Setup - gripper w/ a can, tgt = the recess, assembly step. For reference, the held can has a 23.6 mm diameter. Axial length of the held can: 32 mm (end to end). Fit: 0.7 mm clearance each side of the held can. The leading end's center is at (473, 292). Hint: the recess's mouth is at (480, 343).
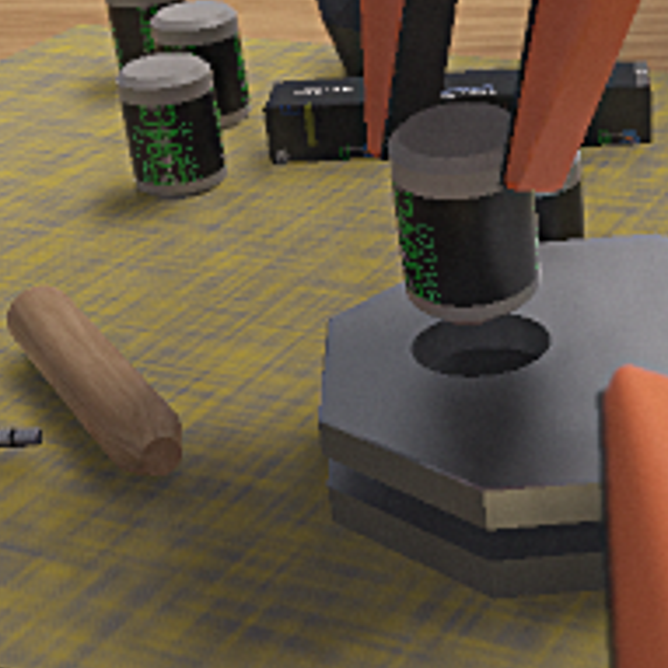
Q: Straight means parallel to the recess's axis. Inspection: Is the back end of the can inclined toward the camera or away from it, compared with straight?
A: The back end is inclined 7.3° toward the camera.
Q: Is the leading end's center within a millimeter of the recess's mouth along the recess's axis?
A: no
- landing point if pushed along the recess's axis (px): (477, 338)
